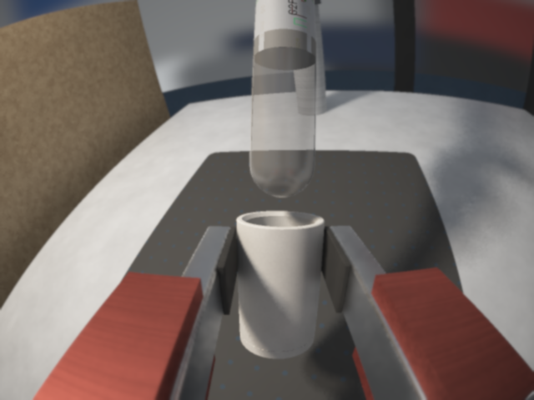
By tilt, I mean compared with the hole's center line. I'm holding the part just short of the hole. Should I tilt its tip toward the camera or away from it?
Toward the camera.

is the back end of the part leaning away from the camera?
no

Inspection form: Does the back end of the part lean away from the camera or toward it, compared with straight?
The back end leans 2° toward the camera.
